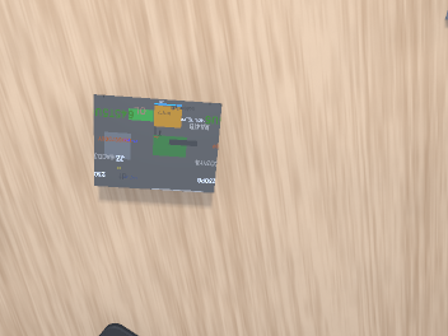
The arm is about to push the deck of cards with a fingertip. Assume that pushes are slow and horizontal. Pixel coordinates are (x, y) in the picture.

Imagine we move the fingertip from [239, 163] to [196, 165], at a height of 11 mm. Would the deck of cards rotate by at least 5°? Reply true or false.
true
